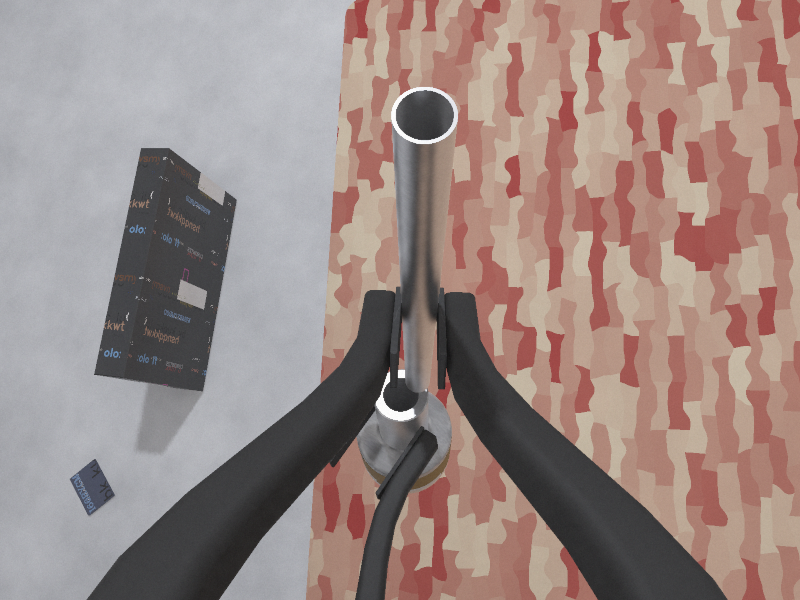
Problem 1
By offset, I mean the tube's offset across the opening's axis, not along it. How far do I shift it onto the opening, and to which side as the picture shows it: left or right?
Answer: 5.0 mm to the left
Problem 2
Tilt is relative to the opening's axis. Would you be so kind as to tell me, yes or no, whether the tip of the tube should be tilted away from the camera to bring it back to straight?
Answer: No
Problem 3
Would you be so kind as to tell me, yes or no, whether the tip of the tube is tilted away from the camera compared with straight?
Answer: Yes
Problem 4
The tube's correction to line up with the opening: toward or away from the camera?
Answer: Toward
